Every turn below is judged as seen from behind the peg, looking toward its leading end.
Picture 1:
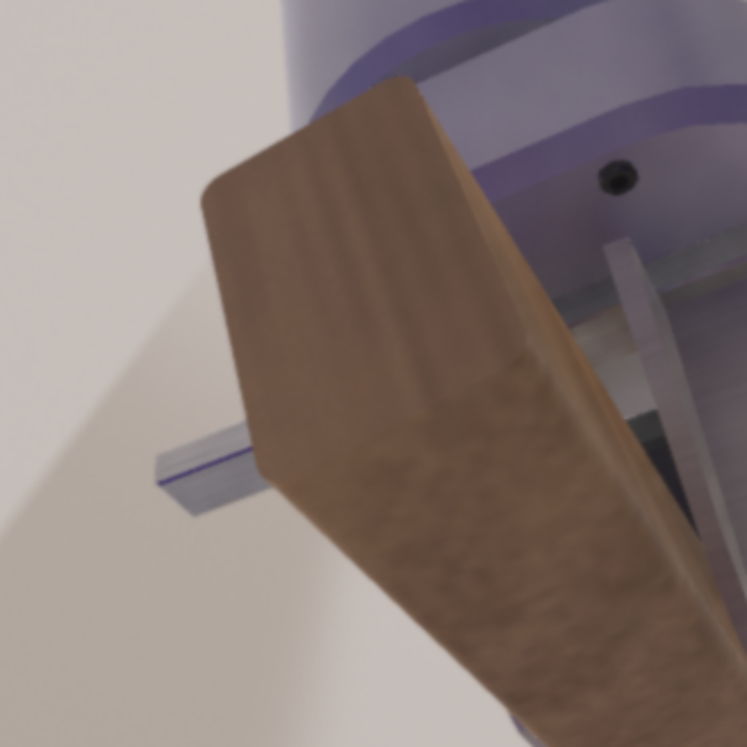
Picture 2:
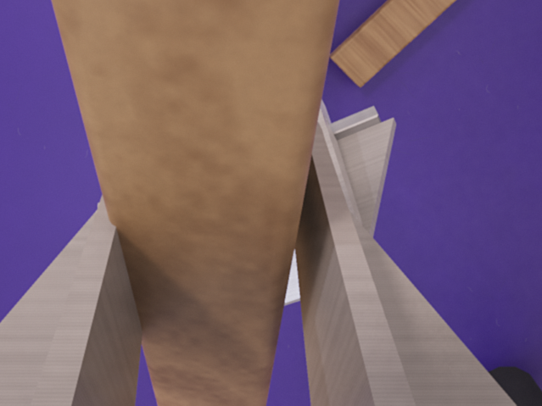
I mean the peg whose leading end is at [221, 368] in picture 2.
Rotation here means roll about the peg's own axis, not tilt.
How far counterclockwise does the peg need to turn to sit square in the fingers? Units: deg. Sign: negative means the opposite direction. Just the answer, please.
8
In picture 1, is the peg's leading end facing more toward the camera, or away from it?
toward
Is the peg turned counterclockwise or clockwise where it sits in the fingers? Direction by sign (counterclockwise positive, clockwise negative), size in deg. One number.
-8
